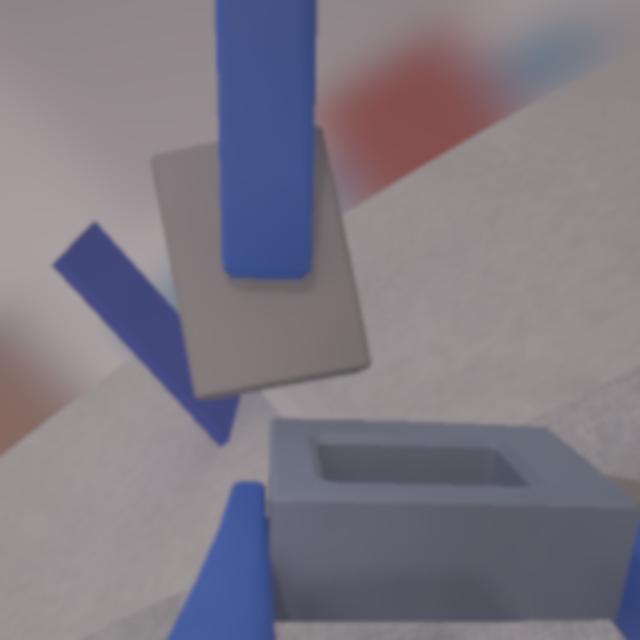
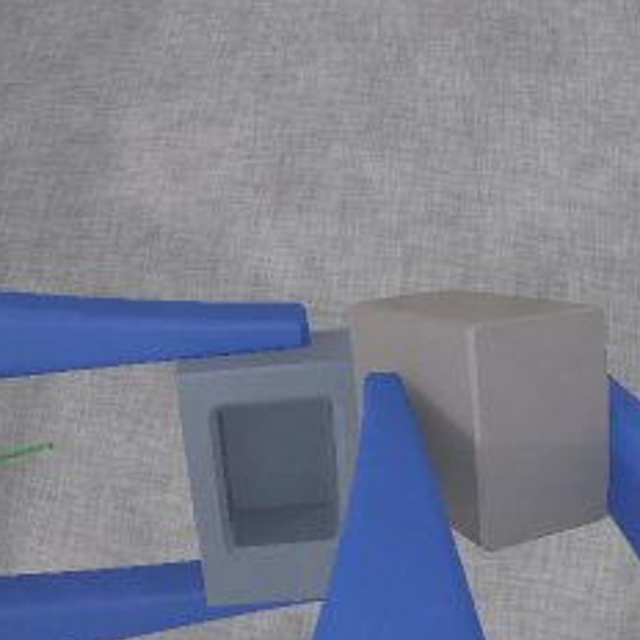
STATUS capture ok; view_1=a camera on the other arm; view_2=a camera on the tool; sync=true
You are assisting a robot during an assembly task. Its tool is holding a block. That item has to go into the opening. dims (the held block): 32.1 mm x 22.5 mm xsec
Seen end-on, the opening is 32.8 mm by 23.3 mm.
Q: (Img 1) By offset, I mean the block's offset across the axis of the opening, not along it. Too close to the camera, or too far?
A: Too far.
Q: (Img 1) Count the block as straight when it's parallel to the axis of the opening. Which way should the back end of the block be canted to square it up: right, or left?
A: It should be canted right.
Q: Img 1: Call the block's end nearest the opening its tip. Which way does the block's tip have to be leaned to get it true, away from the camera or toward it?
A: Away
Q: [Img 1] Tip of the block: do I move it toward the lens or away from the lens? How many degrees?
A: Away from the lens, 13.0°
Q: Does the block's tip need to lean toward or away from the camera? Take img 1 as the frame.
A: It needs to lean away from the camera.
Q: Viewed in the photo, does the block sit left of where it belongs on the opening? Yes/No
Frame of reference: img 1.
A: Yes
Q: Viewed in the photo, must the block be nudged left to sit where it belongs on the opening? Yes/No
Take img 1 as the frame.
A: No
